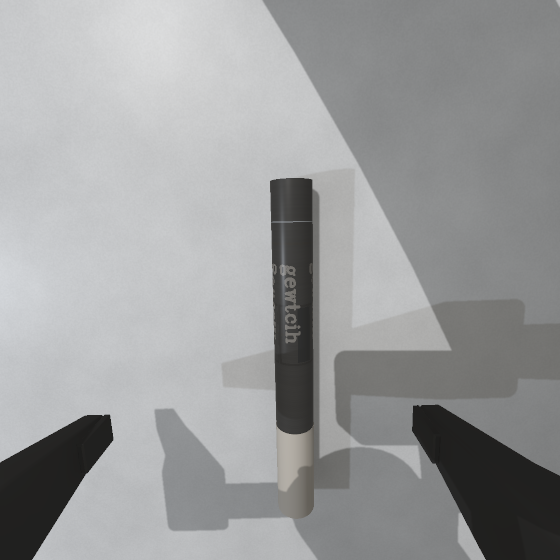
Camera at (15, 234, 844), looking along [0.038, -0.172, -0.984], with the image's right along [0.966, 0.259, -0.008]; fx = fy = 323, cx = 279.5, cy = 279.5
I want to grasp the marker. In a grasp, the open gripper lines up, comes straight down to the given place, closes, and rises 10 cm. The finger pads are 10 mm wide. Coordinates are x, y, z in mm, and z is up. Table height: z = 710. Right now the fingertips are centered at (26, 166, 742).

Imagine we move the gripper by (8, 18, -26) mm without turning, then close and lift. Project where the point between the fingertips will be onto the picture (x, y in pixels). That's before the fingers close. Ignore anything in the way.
(293, 350)

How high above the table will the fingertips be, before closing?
5 mm

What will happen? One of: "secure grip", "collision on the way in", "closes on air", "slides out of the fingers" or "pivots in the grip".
secure grip
